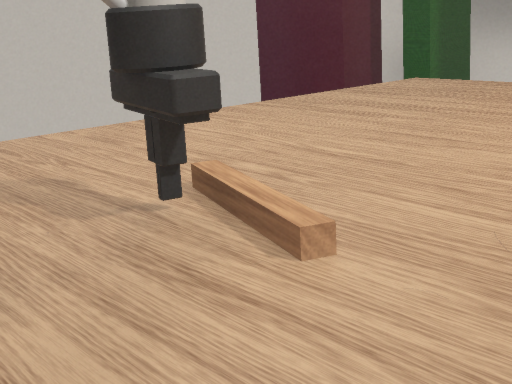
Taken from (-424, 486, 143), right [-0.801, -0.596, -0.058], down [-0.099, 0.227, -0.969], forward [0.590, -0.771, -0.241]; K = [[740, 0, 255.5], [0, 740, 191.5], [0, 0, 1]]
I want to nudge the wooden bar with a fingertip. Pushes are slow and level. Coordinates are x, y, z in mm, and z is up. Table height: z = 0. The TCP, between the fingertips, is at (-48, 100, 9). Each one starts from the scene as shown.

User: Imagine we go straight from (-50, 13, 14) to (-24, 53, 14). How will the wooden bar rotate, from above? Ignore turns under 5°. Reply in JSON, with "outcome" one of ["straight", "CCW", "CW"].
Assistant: {"outcome": "CCW"}

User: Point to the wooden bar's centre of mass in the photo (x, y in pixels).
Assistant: (250, 200)

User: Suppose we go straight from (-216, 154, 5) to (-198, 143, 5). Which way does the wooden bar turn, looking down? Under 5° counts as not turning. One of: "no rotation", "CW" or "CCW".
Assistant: no rotation

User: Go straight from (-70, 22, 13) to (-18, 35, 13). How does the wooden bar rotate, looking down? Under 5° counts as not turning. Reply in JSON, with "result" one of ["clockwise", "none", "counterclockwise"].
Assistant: {"result": "counterclockwise"}

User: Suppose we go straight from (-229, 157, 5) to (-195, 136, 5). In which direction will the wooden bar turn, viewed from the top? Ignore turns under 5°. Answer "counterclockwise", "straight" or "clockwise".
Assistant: straight

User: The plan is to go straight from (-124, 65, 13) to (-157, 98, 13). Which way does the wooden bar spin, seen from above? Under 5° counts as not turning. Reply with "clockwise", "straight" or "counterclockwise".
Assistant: straight

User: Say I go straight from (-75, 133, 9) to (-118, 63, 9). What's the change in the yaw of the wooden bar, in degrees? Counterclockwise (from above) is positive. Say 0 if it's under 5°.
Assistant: -20

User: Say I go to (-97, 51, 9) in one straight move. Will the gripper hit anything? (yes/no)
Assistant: yes
